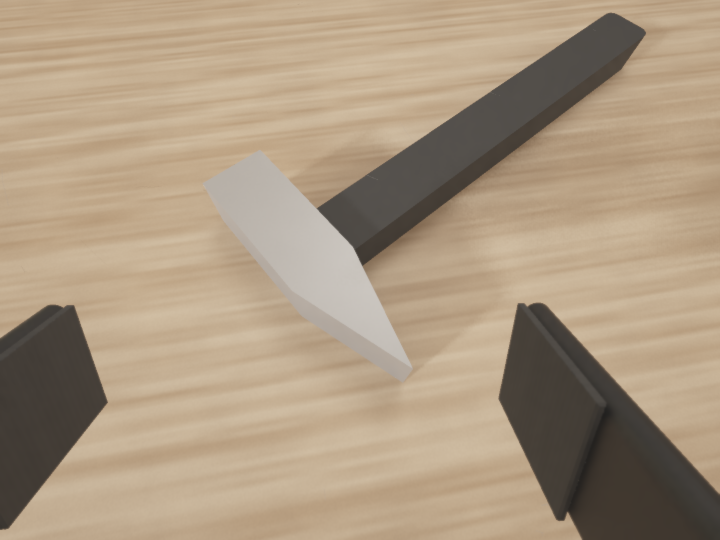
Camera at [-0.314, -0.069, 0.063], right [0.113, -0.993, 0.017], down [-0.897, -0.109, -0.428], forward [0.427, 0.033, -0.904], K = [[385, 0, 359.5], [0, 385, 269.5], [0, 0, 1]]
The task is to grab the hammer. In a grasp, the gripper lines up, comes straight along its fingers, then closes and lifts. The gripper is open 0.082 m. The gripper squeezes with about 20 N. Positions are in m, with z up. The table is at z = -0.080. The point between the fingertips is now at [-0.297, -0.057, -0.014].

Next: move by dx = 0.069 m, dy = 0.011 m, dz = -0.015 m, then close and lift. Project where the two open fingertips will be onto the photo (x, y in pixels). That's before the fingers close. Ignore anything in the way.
[178, 143] and [442, 144]

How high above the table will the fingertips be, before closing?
0.051 m

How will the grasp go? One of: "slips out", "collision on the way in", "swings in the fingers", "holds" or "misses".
misses

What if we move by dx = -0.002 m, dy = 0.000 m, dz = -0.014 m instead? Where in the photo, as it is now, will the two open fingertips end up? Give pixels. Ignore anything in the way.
[126, 378] and [485, 376]

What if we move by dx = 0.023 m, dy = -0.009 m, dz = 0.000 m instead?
[173, 256] and [539, 255]

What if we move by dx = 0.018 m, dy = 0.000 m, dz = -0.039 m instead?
[194, 327] and [458, 326]

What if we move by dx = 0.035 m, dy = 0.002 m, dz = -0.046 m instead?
[211, 284] and [448, 283]
